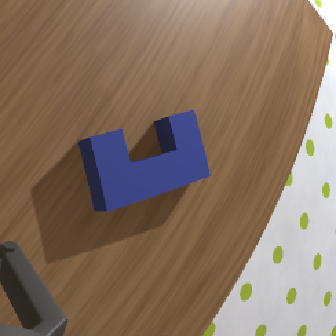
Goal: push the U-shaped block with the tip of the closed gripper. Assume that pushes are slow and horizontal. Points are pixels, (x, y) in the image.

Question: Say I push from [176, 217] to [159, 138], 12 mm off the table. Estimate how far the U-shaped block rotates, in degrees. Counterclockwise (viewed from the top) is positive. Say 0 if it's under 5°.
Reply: 25
